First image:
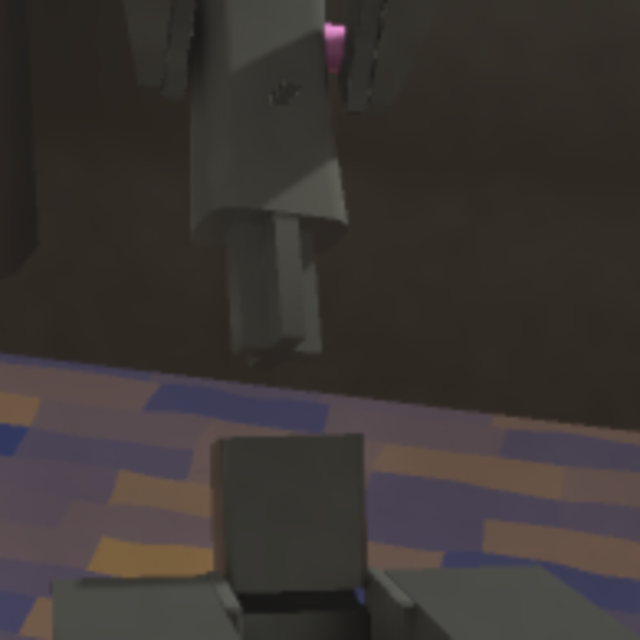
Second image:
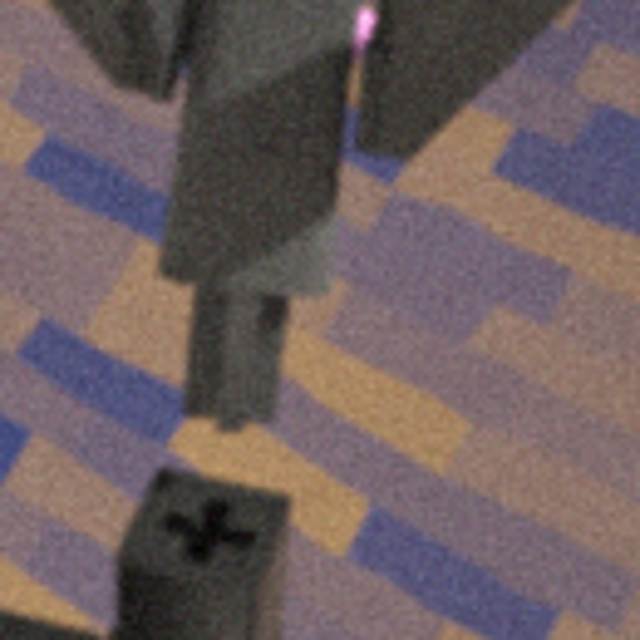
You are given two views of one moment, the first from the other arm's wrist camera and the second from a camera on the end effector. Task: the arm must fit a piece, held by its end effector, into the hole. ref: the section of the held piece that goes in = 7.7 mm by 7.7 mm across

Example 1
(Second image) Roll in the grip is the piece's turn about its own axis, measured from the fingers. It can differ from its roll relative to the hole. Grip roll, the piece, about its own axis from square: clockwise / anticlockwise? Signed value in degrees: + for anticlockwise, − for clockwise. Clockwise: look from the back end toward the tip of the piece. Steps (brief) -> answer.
Across its tip, its midline runs from (180, 411) to (273, 419)
Square in the fingers, that would run from (182, 406) to (272, 424)
So it's rolled about 16° anticlockwise
Final answer: 16
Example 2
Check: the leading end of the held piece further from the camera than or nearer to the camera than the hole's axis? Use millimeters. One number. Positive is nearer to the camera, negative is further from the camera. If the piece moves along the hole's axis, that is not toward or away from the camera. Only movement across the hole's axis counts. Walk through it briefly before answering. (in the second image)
The second image: tip at (227, 415), hole at (205, 527)
The first image: tip at (277, 354), hole at (284, 439)
Let g be the gap along the axis, d the offset away from the second image's camera, and s the offset to the right in the second image
s ≈ 1.5 mm
In the second image it looks 9.1 mm out along the axis: 0.73 g + 0.68 d - 0.01 s = 9.1
In the first image it looks 7.7 mm out along the axis: 1.0 g - 0.05 d - 0.02 s = 7.7
Solving: g = 8.0 mm, d = 4.8 mm
Final answer: -4.8
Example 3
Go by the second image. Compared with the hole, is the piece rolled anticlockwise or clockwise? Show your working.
Across its tip, its midline runs from (180, 411) to (273, 419)
Matched to the hole, that would run from (182, 406) to (272, 425)
So it's rolled about 18° anticlockwise
Final answer: anticlockwise
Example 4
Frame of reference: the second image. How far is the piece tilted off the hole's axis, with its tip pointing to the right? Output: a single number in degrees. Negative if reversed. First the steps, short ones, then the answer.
Tip at (227, 415)
30 mm back along its center line: (270, 57)
If it were straight, that would be at (238, 90)
The difference has a component of 33.1 px to the right
At about 13.36 px/mm, that's 33.1 / 13.36 = 2.5 mm
Its back end leans asin(2.5 / 30) = 5° that way, so its tip points to the left
Final answer: -5
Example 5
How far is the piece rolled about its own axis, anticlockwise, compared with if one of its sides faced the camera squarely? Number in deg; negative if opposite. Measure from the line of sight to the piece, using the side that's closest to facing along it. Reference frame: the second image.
6
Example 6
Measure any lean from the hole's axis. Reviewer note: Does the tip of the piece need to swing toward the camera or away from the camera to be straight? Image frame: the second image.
The tip needs to swing 17° away from the camera.
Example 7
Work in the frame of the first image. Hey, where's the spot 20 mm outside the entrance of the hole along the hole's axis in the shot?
(277, 211)
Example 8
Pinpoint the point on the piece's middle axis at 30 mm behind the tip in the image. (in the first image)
(257, 61)
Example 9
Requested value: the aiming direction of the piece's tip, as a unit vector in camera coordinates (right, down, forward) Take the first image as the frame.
[0.02, 0.94, -0.33]
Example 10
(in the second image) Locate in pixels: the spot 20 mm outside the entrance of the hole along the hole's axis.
(210, 330)
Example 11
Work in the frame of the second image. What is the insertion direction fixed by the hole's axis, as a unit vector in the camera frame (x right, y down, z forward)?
[0.01, 0.85, 0.52]
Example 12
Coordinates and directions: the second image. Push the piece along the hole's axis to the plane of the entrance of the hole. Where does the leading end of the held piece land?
(224, 488)
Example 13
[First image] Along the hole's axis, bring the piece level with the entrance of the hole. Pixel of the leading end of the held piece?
(280, 443)
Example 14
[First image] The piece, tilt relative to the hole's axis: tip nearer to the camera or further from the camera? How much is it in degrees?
nearer, 17°
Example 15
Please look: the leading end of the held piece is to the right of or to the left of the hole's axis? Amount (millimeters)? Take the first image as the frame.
left, 0.4 mm
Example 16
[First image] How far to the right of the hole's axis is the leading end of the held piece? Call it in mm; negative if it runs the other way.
-0.4
